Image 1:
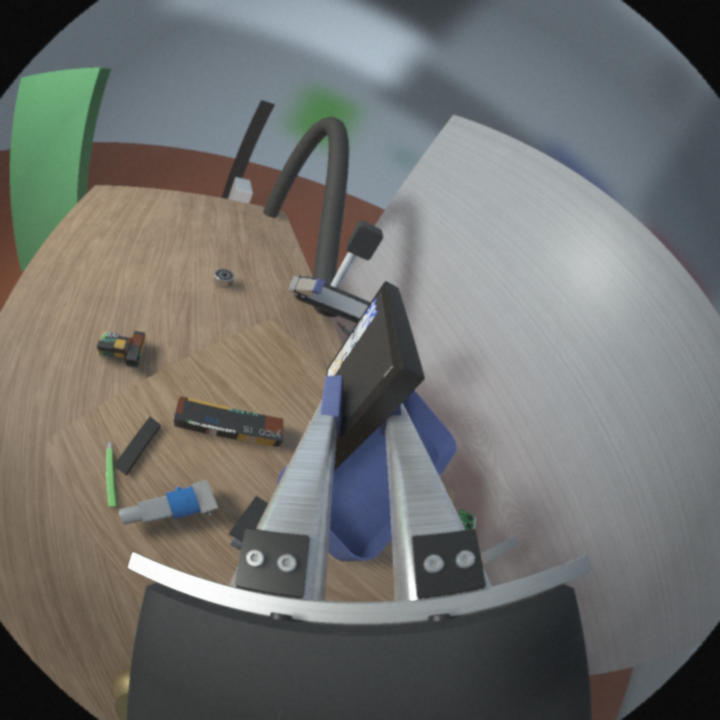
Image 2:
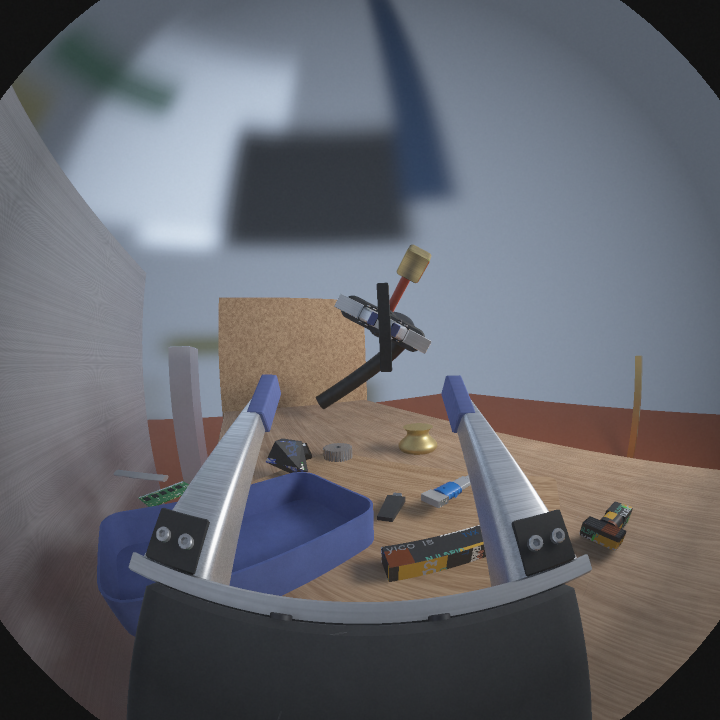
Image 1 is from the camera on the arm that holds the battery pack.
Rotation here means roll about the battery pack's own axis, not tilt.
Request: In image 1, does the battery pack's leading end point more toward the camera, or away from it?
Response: Away
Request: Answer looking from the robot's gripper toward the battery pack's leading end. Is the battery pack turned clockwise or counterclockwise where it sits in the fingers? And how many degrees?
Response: Clockwise, 30.0 degrees
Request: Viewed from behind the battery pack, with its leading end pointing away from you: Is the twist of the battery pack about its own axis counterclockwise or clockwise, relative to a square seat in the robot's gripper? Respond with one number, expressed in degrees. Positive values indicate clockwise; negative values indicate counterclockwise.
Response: 30.0
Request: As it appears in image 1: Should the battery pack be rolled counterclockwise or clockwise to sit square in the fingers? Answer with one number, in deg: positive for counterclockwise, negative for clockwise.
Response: 30.0
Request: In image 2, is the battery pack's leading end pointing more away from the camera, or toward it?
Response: Toward
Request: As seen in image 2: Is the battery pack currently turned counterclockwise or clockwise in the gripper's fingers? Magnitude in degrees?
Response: Counterclockwise, 30.0 degrees
